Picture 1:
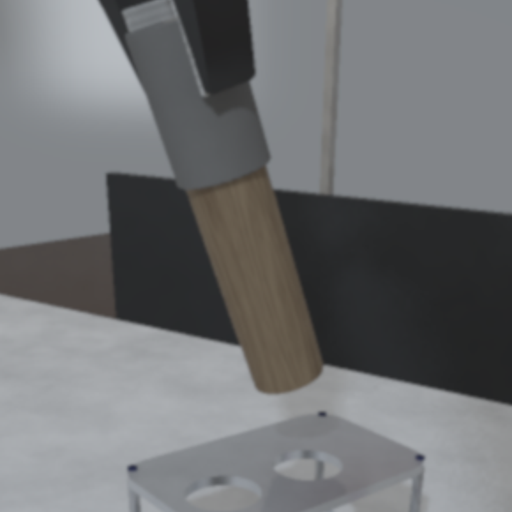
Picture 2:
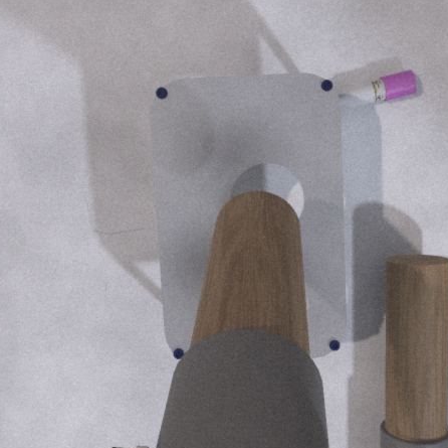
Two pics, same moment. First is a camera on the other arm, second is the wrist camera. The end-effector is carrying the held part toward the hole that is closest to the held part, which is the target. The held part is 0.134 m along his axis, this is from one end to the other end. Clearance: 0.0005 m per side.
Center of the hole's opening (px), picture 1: (307,464)
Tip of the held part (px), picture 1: (288,375)
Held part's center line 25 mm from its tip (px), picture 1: (271,321)
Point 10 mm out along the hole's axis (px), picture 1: (308,443)
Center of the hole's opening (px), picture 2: (267,200)
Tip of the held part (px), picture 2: (257,230)
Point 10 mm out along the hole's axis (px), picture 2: (268,202)
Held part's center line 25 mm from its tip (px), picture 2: (255,265)
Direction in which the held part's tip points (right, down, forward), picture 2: [0.04, -0.45, 0.89]
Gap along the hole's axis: 40.9 mm
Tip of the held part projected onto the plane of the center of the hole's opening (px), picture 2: (254,218)
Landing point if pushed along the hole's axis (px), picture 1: (286,464)
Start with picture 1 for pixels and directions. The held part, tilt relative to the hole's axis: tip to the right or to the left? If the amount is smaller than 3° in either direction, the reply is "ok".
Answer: Right
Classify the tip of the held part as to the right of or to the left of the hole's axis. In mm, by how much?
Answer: Left, 9.2 mm
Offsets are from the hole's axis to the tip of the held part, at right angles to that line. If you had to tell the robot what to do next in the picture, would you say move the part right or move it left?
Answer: I'd say move it right.
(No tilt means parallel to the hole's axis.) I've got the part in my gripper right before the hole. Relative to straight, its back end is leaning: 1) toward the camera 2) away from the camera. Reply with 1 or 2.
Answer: 1
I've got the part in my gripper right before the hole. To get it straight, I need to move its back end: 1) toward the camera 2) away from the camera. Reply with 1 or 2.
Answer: 2
